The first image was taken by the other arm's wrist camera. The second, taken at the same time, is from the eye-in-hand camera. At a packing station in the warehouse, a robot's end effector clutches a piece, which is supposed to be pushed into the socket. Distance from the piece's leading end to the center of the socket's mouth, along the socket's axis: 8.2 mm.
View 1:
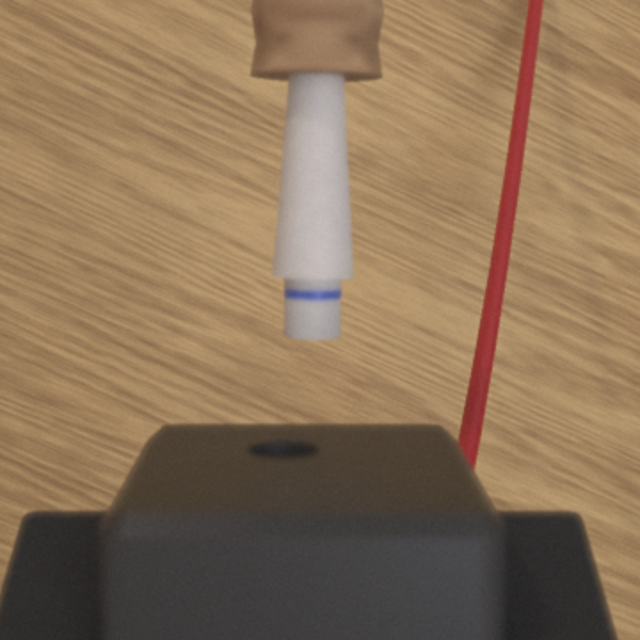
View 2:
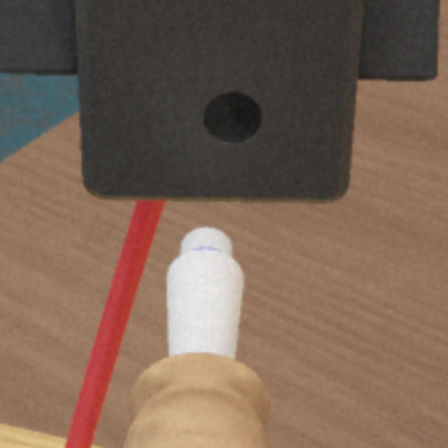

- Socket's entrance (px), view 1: (283, 449)
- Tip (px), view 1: (311, 336)
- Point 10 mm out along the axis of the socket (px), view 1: (283, 334)
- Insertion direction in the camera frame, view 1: [0.00, 1.00, 0.04]
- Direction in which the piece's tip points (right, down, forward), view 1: [-0.02, 1.00, 0.02]
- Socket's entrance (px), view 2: (232, 118)
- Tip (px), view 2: (206, 247)
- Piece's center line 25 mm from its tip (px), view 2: (199, 408)
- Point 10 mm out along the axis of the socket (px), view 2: (233, 166)
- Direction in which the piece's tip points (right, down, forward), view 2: [0.00, -0.54, 0.84]
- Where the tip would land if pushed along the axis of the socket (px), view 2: (207, 206)
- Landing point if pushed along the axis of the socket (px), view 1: (311, 421)

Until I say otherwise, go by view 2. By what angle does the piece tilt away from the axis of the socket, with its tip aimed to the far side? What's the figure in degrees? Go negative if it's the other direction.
-1

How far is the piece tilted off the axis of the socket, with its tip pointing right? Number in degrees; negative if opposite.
1

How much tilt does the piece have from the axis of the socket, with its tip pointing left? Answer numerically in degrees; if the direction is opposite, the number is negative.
-1

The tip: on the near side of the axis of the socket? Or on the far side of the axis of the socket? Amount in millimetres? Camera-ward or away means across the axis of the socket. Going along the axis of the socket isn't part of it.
Far side, 11 mm

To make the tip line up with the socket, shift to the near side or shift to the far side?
Near side

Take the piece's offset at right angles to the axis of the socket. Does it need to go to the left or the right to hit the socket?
right

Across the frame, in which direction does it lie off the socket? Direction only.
left

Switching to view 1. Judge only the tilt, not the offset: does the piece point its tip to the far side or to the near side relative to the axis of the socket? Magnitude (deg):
Near side, 1 degree

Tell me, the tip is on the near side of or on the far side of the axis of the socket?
Far side

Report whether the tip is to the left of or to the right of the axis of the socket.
Right

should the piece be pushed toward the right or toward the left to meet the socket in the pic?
toward the left
